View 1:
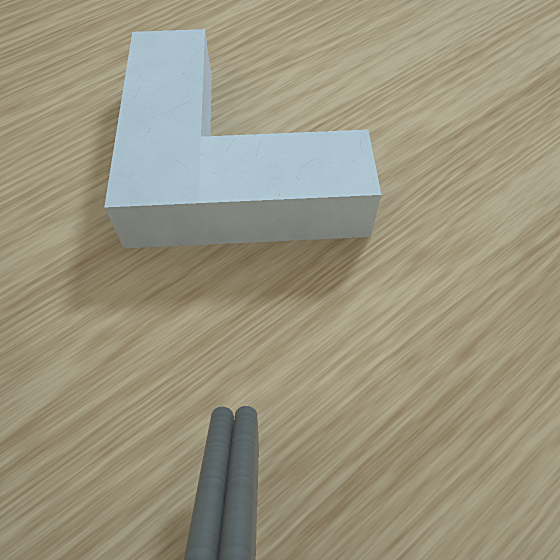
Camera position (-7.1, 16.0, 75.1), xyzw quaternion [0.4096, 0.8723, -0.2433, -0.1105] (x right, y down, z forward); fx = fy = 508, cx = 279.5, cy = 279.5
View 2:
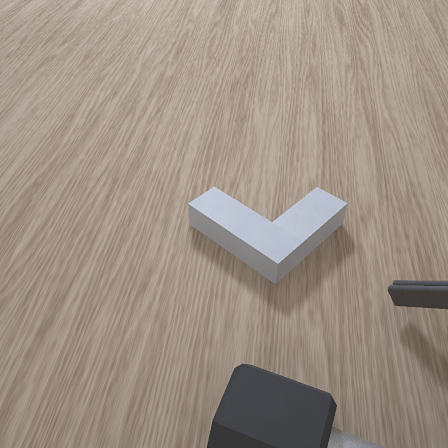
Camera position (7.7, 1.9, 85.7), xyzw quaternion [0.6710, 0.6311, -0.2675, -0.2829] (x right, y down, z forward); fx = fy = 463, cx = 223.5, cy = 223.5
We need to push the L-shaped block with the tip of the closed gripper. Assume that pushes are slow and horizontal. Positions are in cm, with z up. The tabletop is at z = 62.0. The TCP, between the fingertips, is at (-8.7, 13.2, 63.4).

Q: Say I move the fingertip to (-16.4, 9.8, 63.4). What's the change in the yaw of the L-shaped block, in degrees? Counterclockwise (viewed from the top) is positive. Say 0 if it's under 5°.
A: 21

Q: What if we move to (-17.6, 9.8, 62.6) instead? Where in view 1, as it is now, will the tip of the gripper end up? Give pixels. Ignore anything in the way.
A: (342, 165)

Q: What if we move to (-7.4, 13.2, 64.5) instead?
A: (187, 467)

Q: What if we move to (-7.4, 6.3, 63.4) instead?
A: (11, 300)
